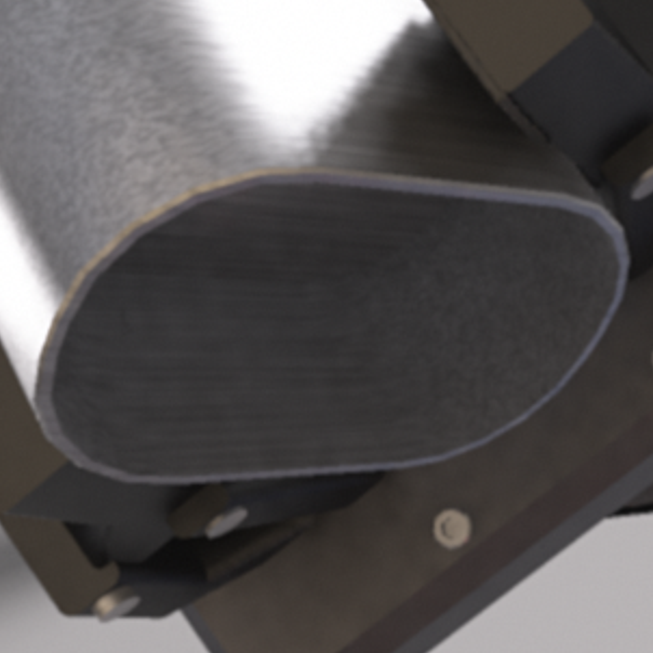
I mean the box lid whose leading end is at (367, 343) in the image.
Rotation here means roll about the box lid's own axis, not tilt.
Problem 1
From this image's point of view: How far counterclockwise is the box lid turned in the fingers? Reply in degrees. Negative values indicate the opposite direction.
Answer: 30

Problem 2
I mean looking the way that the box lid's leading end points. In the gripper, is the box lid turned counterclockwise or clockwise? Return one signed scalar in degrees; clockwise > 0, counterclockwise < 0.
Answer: 30

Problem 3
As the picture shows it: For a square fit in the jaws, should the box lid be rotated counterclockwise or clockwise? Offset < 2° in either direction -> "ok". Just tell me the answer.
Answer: Clockwise
